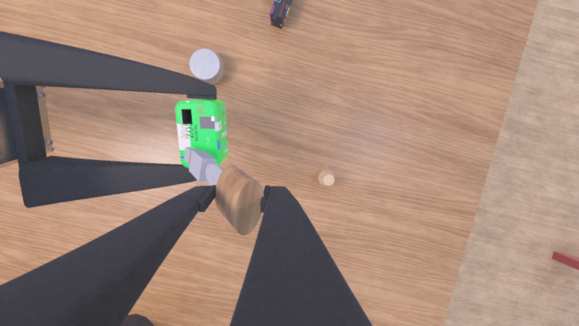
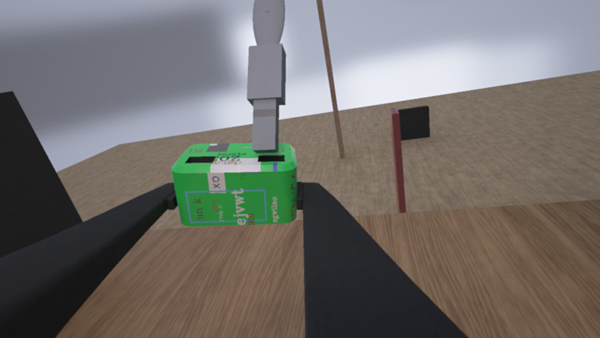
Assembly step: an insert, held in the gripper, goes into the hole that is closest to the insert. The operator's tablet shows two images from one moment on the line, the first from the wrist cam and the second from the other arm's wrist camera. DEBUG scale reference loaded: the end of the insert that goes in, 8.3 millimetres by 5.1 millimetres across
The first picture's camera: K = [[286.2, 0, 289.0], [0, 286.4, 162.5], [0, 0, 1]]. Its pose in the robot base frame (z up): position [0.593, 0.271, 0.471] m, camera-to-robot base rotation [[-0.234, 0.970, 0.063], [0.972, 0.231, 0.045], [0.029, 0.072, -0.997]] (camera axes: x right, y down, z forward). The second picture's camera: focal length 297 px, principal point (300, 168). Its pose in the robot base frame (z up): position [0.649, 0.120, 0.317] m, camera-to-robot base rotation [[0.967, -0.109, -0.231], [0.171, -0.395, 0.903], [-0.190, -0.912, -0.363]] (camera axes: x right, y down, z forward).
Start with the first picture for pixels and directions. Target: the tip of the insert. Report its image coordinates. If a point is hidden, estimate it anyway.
(188, 153)

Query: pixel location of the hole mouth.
(190, 155)

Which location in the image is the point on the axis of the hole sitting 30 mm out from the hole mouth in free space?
(171, 168)

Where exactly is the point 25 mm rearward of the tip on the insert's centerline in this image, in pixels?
(199, 163)

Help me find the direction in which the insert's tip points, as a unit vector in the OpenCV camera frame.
[-0.54, -0.26, 0.80]

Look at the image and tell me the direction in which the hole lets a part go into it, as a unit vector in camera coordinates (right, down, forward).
[0.02, -0.27, 0.96]

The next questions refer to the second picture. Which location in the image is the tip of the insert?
(265, 151)

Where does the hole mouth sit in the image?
(271, 158)

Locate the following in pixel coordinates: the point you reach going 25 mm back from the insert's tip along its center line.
(266, 85)

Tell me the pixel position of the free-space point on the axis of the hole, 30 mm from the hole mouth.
(268, 70)

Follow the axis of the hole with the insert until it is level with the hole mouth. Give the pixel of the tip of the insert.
(265, 158)

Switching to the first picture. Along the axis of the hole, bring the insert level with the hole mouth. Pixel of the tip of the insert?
(190, 152)

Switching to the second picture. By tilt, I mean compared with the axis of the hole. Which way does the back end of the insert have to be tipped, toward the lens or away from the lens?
Toward the lens

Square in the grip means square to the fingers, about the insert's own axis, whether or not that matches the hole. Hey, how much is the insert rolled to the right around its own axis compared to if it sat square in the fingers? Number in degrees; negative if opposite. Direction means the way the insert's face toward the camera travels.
-14

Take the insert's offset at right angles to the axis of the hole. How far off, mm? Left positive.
2.1 mm

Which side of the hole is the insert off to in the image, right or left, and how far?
Left, 2.1 mm

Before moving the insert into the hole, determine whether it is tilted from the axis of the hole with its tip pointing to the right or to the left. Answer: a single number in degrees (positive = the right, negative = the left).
-3

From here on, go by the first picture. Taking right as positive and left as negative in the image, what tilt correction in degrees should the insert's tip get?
33°

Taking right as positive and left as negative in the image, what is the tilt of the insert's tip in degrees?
-33°
